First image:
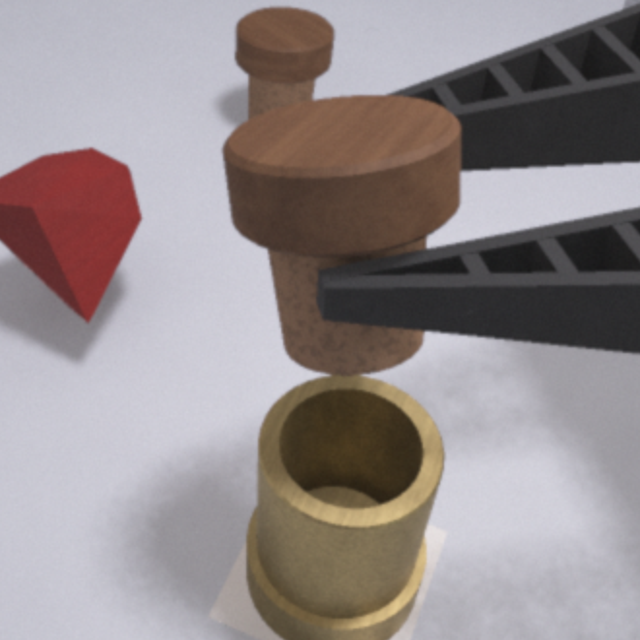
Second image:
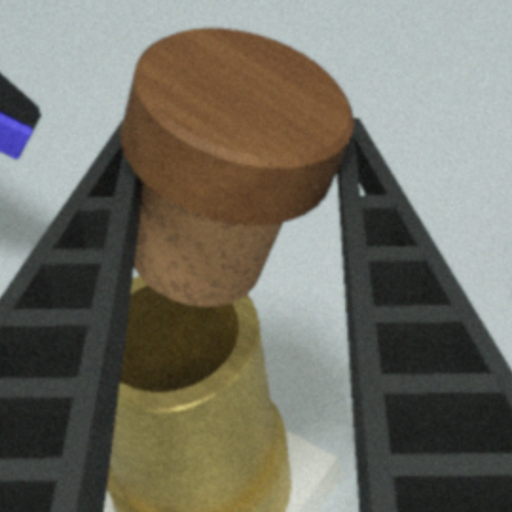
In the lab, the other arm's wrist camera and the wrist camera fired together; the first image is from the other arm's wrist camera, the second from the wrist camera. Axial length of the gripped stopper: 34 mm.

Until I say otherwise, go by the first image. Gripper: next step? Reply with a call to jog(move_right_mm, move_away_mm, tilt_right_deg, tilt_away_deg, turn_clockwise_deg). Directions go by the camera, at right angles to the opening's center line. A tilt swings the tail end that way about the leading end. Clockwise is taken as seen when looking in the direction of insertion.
jog(2.1, -6.9, 10, -18, 0)
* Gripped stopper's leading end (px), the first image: [353, 337]
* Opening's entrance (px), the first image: [350, 445]
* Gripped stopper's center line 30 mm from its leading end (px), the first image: [340, 155]
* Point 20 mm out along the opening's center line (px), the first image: [362, 371]
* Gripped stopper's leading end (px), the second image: [195, 254]
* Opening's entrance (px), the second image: [169, 332]
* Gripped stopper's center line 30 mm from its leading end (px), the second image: [241, 109]
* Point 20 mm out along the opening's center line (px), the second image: [151, 252]
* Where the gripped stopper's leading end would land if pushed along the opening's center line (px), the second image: [210, 333]
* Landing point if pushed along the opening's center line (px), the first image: [343, 411]
